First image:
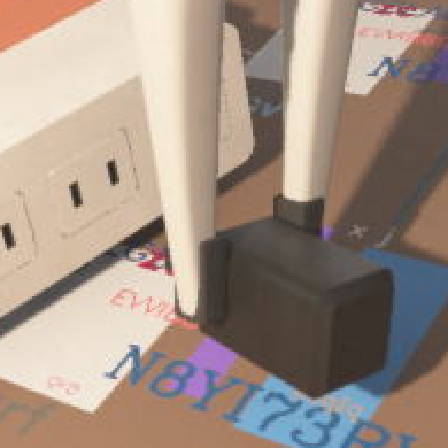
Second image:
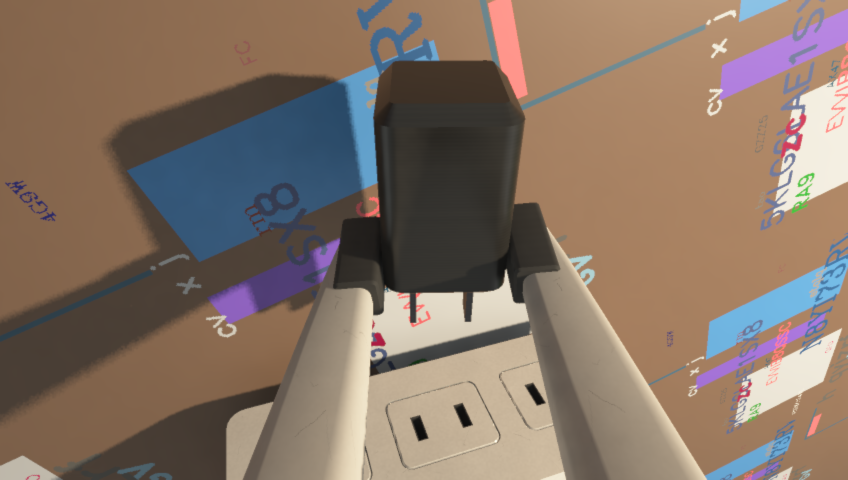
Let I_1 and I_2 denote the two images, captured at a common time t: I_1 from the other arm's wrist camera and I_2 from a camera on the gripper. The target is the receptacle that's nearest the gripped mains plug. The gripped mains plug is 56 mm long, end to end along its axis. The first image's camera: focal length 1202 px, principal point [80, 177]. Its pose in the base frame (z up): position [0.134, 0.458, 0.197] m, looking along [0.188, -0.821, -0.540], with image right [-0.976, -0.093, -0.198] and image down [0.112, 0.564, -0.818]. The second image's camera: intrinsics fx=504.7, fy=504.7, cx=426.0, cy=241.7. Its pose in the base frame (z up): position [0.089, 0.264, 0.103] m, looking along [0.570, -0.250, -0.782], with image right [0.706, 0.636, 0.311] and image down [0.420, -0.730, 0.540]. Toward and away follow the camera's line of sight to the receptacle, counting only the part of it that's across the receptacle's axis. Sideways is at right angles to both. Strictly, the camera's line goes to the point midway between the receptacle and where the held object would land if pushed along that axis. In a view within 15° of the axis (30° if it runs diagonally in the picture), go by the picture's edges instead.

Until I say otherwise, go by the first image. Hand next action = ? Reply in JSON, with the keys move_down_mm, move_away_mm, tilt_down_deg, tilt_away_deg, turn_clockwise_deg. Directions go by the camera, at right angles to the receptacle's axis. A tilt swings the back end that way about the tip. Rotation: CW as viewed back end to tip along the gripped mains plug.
{"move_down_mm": -2.5, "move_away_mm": -2.1, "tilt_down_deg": 2, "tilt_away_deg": 2, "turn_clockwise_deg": -17}
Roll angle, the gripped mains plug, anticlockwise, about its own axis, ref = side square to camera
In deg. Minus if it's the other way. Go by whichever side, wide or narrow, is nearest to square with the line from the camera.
34.5
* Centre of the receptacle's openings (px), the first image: [94, 183]
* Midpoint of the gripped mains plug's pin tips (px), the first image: [186, 247]
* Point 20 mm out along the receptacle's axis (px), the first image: [142, 210]
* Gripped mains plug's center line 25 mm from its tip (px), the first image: [257, 284]
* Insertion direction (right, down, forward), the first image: [-0.60, -0.34, 0.73]
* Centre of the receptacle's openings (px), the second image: [441, 421]
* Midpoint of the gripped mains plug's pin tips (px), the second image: [440, 313]
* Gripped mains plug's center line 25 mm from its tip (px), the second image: [442, 228]
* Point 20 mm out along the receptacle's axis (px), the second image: [441, 372]
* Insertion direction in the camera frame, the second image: [0.01, 0.82, 0.57]
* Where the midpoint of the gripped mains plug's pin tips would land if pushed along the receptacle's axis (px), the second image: [439, 411]
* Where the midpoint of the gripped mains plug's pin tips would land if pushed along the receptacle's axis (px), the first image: [95, 194]
